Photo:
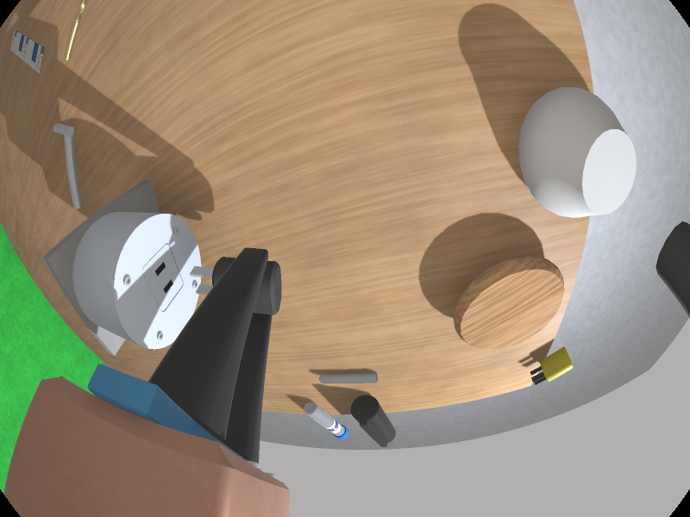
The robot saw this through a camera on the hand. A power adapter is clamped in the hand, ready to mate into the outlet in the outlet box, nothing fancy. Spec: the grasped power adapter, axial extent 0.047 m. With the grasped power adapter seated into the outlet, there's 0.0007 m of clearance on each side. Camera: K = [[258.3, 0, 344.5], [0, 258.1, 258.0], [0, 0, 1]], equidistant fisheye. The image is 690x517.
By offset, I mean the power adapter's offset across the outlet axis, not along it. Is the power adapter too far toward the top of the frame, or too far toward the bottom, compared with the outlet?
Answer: Too far toward the top
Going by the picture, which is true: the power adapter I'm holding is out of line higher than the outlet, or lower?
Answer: higher
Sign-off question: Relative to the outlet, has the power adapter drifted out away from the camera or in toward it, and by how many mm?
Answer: Out away from the camera, 4.9 mm
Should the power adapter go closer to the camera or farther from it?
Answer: Closer
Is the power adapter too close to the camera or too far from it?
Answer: Too far
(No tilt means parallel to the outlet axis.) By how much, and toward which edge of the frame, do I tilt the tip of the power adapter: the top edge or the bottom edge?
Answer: 3.0° toward the top edge
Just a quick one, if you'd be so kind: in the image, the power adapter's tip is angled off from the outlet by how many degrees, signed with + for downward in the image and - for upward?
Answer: +3.0°
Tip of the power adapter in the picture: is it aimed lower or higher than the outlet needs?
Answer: lower
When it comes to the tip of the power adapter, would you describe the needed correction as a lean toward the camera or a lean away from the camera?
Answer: Away
